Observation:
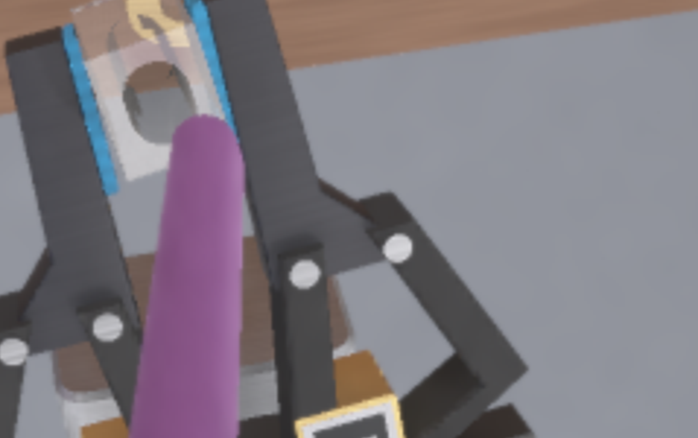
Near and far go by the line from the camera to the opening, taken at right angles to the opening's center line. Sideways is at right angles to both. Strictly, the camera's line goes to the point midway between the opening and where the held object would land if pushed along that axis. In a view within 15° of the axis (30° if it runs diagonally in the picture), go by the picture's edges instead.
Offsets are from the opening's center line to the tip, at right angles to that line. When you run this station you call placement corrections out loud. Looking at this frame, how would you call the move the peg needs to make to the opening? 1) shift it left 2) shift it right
1
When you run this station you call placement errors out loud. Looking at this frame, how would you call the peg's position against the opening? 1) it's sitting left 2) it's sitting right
2
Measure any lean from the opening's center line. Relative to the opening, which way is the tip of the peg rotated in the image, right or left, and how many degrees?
Right, 11 degrees
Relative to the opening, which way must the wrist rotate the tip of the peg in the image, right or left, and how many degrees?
Left, 11 degrees
